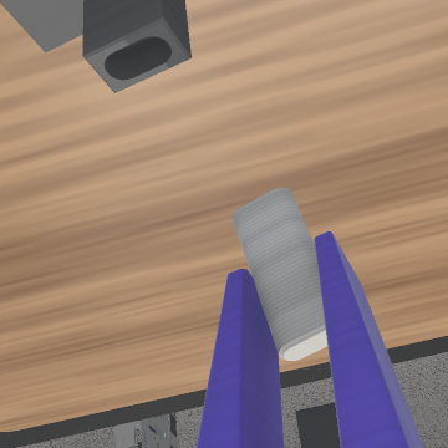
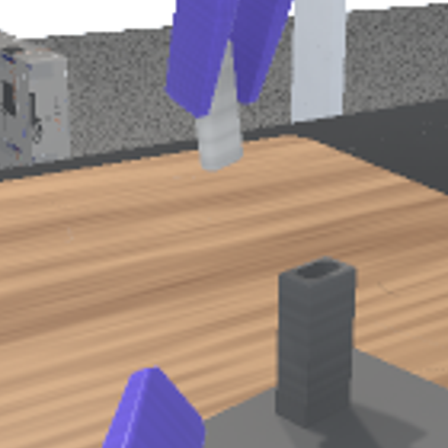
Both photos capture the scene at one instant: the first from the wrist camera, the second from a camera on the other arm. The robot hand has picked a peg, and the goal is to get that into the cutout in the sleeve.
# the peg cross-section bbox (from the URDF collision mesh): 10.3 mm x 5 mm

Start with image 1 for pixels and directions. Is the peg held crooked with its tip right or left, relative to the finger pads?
left

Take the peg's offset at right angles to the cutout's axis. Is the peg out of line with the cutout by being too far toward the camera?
No

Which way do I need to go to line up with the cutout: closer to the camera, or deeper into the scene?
Closer to the camera.

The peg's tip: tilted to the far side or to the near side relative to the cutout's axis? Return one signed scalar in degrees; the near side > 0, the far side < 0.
-4.2

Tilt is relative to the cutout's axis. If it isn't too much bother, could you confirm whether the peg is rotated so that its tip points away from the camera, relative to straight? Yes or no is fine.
Yes

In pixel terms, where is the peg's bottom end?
(261, 205)

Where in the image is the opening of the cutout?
(137, 58)

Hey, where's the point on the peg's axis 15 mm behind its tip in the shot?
(290, 279)

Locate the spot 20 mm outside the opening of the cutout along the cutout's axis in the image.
(142, 151)

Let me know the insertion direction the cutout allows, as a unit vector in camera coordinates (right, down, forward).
[-0.11, -0.79, 0.60]

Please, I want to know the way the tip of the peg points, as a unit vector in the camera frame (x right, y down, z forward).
[-0.25, -0.72, 0.64]

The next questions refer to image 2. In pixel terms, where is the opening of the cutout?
(318, 269)

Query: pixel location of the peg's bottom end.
(222, 162)

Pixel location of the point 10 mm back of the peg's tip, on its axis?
(217, 118)

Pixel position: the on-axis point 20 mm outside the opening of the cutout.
(322, 179)

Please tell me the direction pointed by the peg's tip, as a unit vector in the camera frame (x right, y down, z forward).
[0.05, 0.89, 0.45]

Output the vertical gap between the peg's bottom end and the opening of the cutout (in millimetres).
21

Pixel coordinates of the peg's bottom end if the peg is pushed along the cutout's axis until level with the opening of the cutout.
(221, 256)

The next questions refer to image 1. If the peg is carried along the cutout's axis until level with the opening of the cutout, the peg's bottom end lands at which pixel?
(246, 110)

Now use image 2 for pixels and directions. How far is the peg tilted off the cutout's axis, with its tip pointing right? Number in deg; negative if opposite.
6.1

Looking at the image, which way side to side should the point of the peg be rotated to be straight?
Left

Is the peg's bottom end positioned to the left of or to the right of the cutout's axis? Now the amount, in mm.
21 mm left

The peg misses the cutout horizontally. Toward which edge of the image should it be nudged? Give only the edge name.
right
